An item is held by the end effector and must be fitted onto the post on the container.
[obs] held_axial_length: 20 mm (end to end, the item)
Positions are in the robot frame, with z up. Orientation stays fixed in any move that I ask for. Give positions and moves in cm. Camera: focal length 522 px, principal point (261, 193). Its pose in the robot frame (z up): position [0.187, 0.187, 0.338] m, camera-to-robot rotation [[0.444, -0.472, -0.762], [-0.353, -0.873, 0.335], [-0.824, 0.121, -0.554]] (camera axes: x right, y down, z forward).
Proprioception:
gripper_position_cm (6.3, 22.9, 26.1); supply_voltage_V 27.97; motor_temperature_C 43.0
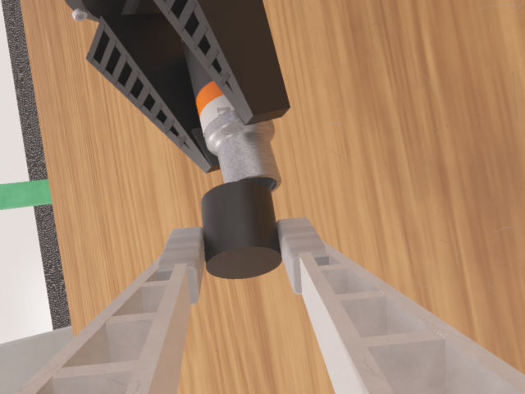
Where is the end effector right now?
(6.3, 22.9, 26.1)
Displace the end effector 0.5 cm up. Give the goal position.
(6.3, 22.9, 26.6)
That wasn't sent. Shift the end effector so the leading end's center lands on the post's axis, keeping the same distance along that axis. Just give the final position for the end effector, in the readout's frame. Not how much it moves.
(6.6, 22.8, 25.6)
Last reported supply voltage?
27.97 V
